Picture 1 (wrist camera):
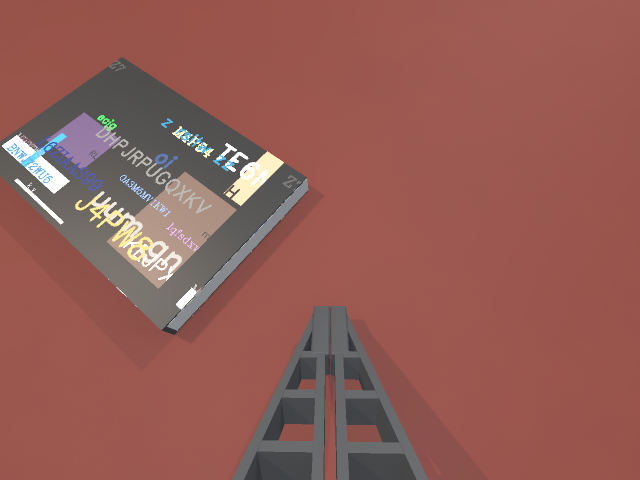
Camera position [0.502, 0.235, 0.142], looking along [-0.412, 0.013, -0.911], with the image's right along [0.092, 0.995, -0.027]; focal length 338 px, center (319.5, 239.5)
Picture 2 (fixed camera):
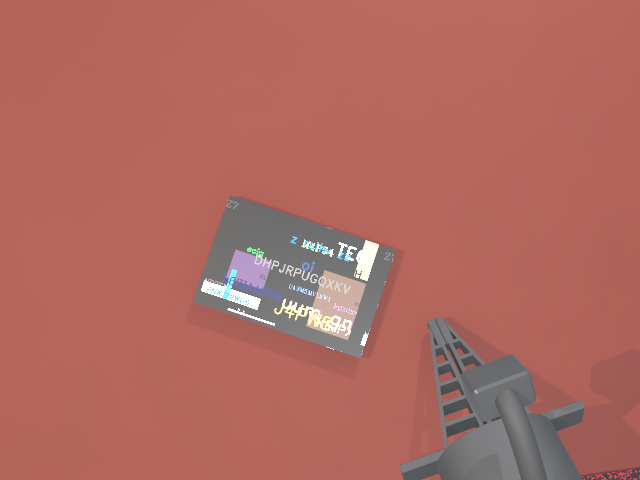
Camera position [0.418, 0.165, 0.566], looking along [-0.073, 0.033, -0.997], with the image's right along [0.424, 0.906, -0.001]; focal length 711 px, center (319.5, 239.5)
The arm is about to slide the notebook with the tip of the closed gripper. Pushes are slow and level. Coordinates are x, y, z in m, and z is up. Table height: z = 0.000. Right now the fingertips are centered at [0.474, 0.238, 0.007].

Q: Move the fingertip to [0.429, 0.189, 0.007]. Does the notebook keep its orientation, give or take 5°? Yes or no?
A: Yes
